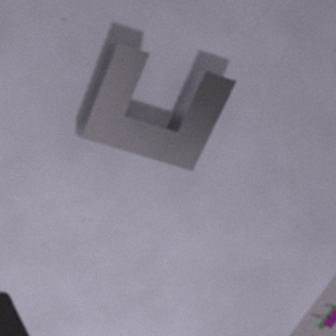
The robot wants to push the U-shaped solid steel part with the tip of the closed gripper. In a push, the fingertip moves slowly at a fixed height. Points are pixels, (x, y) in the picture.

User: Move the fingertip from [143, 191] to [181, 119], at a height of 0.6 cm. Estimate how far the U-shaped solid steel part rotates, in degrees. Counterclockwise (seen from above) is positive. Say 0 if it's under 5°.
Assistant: 34

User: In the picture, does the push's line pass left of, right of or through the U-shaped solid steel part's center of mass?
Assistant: Right of it

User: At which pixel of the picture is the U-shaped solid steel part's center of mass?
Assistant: [148, 115]
